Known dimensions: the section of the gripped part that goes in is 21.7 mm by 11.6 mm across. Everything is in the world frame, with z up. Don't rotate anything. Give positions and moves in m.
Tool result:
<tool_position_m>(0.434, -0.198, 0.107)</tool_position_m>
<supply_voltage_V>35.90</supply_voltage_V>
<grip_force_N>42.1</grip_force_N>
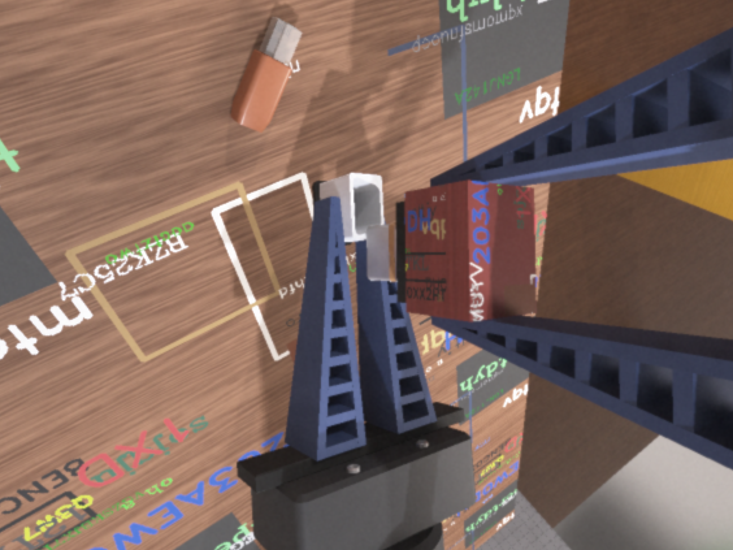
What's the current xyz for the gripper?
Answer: (0.434, -0.198, 0.107)
